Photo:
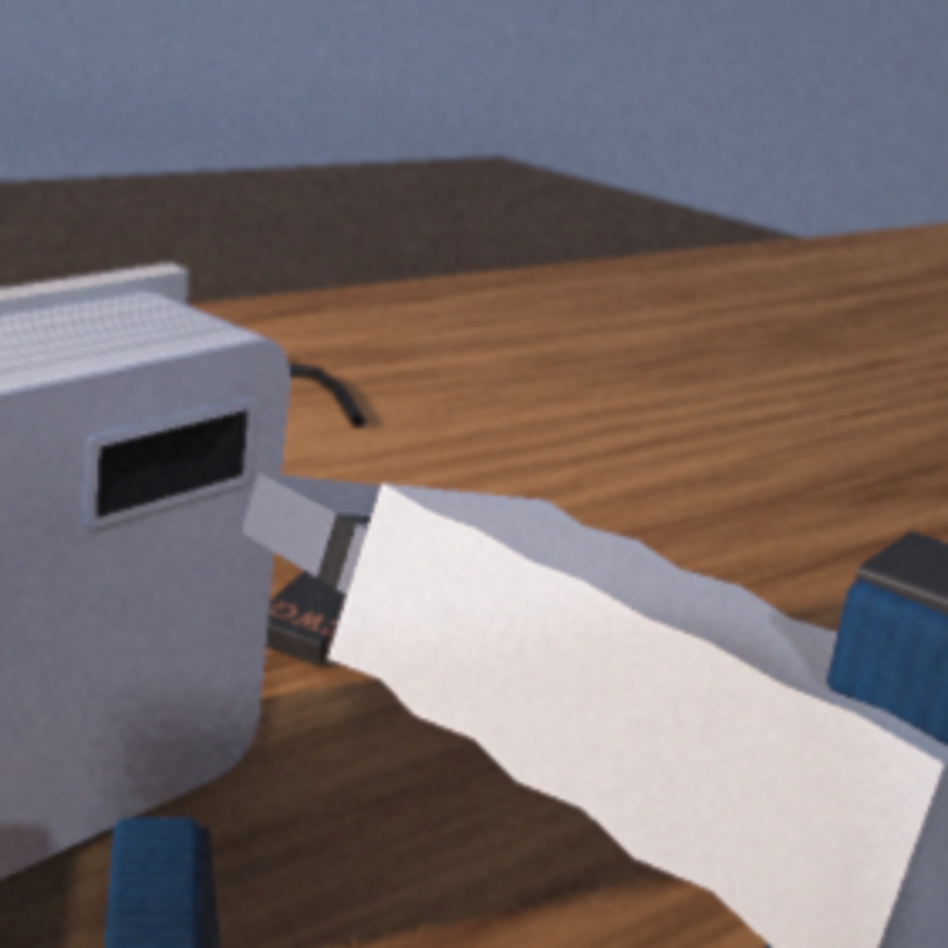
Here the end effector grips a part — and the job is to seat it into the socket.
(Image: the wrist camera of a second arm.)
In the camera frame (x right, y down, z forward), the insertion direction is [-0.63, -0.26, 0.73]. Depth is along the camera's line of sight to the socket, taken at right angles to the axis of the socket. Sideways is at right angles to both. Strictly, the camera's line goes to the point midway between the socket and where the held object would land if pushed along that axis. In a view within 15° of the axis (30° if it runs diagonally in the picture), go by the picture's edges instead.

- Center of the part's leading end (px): (315, 506)
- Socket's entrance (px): (175, 462)
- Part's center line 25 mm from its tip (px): (478, 592)
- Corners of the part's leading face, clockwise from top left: (258, 472), (383, 485), (367, 536), (241, 528)
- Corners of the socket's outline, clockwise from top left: (99, 446), (248, 409), (243, 475), (95, 518)
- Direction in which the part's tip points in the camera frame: [-0.61, -0.25, 0.75]
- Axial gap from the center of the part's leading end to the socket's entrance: 29.8 mm
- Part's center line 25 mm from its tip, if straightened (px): (482, 593)
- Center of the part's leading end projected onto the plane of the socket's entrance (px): (160, 424)
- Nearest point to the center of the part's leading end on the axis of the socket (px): (328, 546)
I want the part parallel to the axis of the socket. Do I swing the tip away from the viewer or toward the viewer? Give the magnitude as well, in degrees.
Toward, 2.0 degrees
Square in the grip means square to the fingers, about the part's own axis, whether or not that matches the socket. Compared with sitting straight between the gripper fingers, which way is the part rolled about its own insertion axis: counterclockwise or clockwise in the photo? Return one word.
clockwise
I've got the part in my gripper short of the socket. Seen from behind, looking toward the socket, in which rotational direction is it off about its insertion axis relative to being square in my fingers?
Clockwise
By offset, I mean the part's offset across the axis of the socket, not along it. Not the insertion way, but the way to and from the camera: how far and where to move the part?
5.9 mm farther from the camera
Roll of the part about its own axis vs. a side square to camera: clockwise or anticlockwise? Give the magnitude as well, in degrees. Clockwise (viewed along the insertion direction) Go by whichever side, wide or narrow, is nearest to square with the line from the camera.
Anticlockwise, 15.5 degrees
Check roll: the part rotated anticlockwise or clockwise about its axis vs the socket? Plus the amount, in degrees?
Clockwise, 16.7 degrees
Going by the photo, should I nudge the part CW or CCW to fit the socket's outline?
Nudge it 16.7° CCW.
